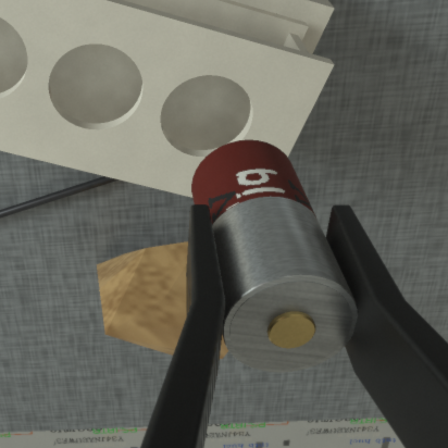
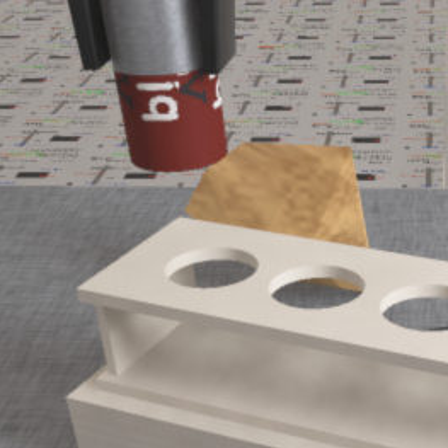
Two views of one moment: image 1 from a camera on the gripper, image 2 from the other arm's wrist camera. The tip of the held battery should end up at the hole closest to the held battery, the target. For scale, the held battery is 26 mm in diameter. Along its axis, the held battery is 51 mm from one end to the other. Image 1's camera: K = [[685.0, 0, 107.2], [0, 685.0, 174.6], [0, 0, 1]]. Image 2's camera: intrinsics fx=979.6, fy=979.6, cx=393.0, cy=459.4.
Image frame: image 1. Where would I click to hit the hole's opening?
(206, 117)
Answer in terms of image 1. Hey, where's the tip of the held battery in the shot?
(242, 183)
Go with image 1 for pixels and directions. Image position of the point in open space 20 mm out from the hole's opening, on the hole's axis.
(215, 153)
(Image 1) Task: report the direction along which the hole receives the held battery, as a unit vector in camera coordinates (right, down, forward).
[0.00, -0.54, 0.84]
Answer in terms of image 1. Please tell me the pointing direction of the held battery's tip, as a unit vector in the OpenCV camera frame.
[-0.02, -0.54, 0.84]
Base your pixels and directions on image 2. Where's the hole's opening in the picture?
(211, 267)
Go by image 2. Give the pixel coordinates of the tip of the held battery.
(179, 156)
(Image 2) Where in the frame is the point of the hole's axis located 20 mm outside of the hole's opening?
(203, 200)
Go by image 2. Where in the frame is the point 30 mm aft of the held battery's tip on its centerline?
(160, 38)
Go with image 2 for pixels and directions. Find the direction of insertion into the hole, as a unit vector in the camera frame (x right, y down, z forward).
[0.01, 0.80, 0.60]
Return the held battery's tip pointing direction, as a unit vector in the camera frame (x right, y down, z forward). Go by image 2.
[0.03, 0.80, 0.59]
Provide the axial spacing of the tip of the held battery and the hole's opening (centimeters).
3.13 cm
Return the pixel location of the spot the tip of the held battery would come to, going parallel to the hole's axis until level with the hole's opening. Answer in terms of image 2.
(194, 263)
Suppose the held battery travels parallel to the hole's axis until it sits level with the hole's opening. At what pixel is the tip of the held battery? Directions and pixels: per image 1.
(225, 124)
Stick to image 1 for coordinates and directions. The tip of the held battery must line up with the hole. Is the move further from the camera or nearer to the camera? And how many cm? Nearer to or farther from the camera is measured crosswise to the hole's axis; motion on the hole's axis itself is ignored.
nearer, 0.38 cm
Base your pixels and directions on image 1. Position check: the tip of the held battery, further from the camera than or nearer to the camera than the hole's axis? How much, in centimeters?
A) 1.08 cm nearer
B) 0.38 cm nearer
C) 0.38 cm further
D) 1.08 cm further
C
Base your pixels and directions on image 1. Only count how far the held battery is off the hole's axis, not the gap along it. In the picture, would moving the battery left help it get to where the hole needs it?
Yes
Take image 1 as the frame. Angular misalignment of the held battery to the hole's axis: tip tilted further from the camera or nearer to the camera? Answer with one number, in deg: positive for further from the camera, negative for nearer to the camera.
-1
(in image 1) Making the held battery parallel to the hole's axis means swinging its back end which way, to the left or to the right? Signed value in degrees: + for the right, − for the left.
-1
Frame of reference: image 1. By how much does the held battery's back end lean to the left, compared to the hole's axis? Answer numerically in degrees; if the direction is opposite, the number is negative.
-1
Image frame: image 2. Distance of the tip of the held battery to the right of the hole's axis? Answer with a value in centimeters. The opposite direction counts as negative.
-0.47
